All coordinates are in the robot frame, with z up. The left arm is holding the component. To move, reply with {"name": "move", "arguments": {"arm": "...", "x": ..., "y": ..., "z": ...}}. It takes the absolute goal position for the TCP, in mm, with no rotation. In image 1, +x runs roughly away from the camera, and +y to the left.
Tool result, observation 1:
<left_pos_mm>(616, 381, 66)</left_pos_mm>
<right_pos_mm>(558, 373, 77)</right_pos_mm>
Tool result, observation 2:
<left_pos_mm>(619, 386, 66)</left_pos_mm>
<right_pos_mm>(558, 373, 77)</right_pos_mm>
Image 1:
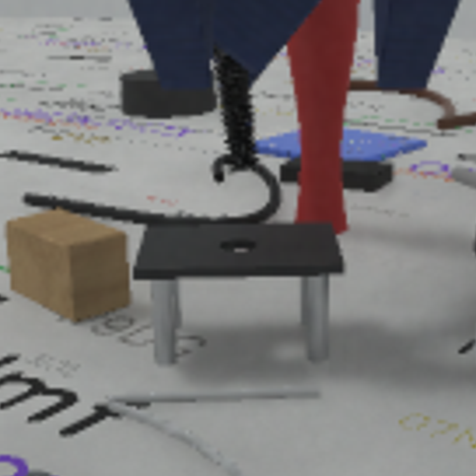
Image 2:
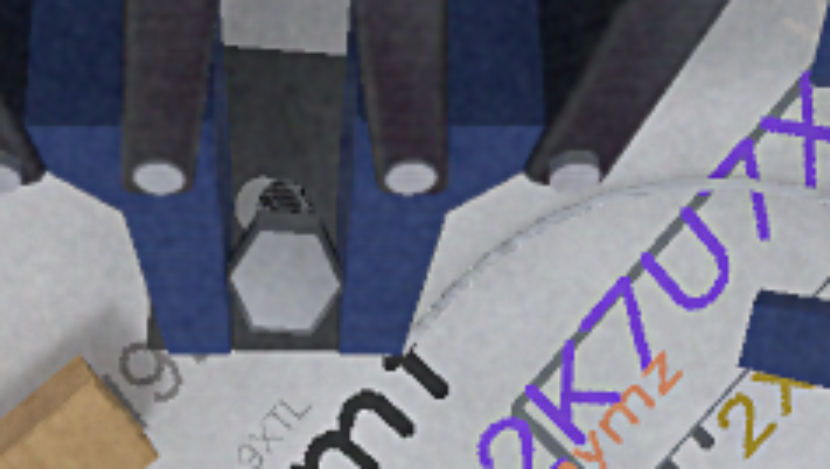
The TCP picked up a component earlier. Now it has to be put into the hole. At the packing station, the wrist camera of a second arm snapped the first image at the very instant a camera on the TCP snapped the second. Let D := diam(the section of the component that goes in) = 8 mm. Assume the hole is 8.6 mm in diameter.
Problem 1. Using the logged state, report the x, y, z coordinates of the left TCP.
(619, 386, 66)
